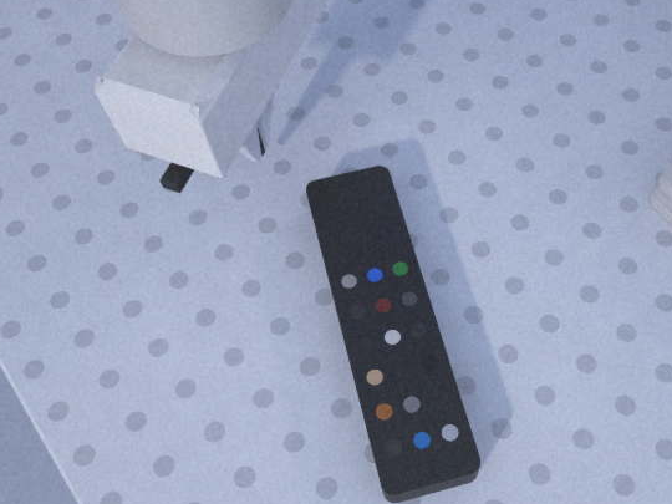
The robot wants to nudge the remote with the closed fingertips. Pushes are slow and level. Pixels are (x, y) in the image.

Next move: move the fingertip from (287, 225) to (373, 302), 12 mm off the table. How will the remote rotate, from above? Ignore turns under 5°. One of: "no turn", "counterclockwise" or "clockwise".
clockwise
